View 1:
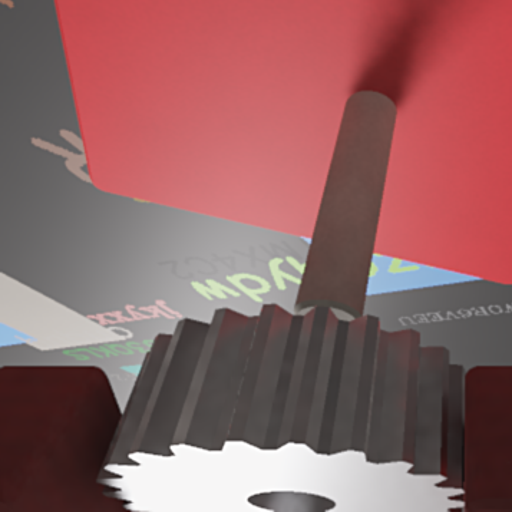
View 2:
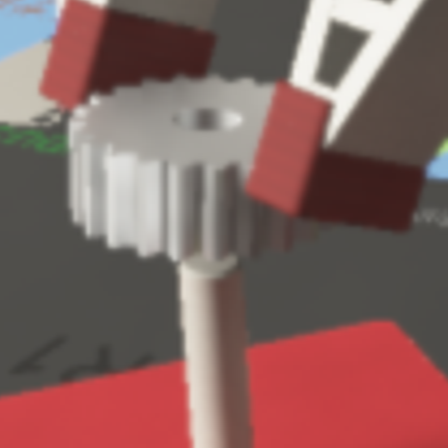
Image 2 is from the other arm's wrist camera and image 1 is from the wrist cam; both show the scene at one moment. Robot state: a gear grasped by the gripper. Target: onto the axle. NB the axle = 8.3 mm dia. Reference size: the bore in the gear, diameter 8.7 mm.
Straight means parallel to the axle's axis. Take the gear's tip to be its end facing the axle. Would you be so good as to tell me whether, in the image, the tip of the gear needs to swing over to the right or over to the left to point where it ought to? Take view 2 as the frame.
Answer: It needs to swing 4.4° over to the right.
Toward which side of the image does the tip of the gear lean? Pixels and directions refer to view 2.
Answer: Left
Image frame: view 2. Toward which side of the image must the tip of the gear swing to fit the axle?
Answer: Right
